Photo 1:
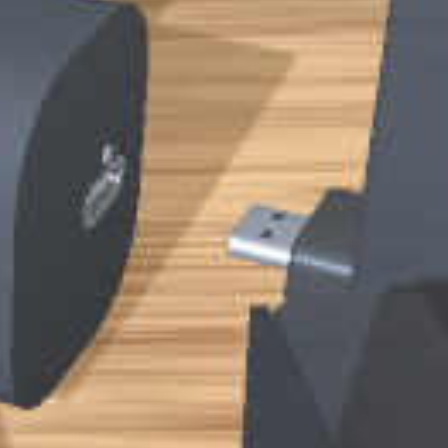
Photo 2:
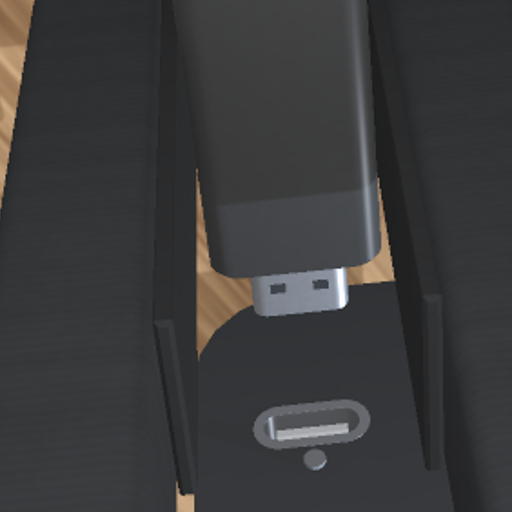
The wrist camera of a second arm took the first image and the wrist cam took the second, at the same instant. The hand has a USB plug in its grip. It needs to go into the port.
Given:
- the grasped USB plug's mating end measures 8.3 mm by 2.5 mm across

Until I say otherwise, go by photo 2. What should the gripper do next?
It's lined up and straight, so push it straight in.
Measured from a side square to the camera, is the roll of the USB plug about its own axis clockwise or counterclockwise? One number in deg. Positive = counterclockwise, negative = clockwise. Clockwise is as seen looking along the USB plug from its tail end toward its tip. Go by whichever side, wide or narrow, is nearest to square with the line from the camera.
-1
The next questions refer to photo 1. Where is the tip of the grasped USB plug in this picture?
(239, 228)
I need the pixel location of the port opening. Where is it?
(104, 191)
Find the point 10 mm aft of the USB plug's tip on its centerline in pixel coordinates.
(336, 252)
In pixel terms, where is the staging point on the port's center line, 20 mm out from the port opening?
(289, 237)
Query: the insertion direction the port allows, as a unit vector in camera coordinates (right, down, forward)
[-0.89, -0.27, 0.36]
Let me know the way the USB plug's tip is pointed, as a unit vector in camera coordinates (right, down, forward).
[-0.89, -0.27, 0.36]
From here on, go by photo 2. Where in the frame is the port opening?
(311, 424)
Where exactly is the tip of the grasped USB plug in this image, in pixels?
(301, 304)
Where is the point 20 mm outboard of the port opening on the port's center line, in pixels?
(295, 262)
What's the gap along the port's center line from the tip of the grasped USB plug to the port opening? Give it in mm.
15 mm
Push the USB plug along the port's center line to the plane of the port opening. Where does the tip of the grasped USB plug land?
(313, 421)
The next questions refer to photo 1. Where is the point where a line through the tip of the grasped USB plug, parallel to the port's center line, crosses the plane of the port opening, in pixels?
(103, 194)
